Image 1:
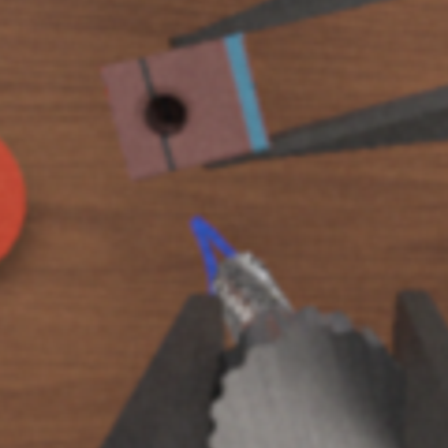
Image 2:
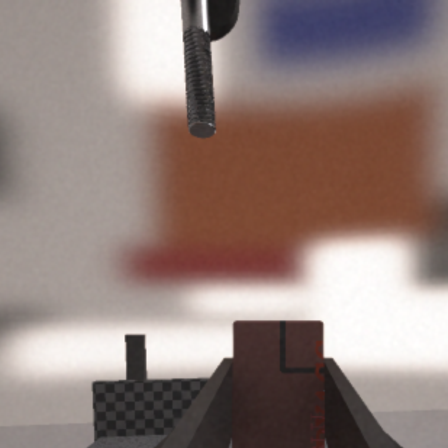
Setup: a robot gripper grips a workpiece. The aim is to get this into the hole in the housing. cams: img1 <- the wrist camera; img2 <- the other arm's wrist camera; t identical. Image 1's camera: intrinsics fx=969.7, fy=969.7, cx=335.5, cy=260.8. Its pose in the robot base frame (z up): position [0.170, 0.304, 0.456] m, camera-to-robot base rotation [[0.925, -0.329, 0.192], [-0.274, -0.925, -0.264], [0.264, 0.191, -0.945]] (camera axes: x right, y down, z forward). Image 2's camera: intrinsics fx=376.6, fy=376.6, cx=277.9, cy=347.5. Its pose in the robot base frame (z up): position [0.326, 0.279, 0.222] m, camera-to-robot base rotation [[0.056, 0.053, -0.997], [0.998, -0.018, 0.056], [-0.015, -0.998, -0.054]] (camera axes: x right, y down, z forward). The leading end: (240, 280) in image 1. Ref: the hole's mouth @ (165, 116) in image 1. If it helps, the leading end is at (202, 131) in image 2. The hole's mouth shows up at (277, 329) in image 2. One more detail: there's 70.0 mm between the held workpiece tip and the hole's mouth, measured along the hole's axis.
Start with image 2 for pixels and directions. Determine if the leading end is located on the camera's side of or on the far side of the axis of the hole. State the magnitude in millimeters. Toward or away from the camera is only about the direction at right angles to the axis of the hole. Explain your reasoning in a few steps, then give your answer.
Leading end at (202, 131), hole at (277, 329)
Gap along the axis ≈ 70.0 mm
Pushed straight in, it lands at (198, 326)
Its miss has a component of 2.6 px towards the camera
Scale that way ≈ 0.4 px/mm
Offset = 2.6 / 0.4 = 6.5 mm
=> 6.5 mm to the camera's side
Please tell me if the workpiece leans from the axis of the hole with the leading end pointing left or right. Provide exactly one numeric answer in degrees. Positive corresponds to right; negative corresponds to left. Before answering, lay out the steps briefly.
Leading end at (202, 131)
30 mm back along its center line: (197, 46)
If it were straight, that would be at (203, 53)
The difference has a component of 5.8 px left
At about 2.84 px/mm, that's 5.8 / 2.84 = 2.0 mm
Its tail end leans asin(2.0 / 30) = 4° that way, so its leading end points right
=> 4
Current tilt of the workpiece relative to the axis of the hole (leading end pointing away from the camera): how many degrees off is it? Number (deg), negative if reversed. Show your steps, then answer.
Leading end at (202, 131)
30 mm back along its center line: (197, 46)
If it were straight, that would be at (203, 53)
The difference has a component of 6.6 px towards the camera
At about 2.44 px/mm, that's 6.6 / 2.44 = 2.7 mm
Its tail end leans asin(2.7 / 30) = 5° that way, so its leading end points away from the camera
=> 5
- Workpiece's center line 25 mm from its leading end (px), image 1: (262, 324)
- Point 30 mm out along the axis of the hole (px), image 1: (159, 126)
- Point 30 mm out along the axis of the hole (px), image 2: (277, 249)
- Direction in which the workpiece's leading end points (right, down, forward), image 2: [0.06, 1.00, 0.01]
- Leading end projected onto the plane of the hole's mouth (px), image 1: (231, 213)
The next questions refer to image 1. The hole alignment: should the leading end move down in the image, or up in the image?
Up
